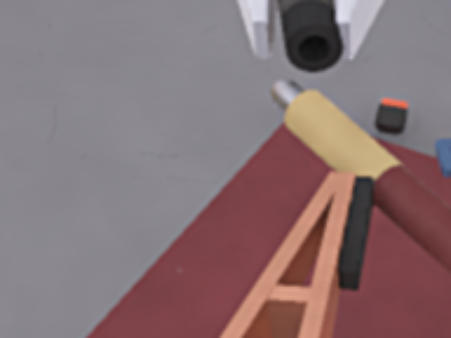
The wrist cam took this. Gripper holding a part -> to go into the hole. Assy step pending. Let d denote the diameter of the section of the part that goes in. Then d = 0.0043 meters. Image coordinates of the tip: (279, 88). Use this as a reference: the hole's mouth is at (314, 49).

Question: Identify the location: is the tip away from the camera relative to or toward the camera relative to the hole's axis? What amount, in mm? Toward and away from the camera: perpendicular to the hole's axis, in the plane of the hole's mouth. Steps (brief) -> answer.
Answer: Tip at (279, 88), hole at (314, 49)
Gap along the axis ≈ 8.9 mm
Pushed straight in, it lands at (274, 53)
Its miss has a component of 1.6 px toward the camera
Scale that way ≈ 5.51 px/mm
Offset = 1.6 / 5.51 = 0.3 mm
So: 0.3 mm toward
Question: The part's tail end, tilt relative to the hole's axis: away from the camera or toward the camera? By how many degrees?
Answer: 5° away
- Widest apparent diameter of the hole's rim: 33 px
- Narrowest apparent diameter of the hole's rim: 27 px
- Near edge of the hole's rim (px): (312, 35)
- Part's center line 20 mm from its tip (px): (366, 165)
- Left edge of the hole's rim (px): (298, 51)
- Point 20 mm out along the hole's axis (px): (331, 133)
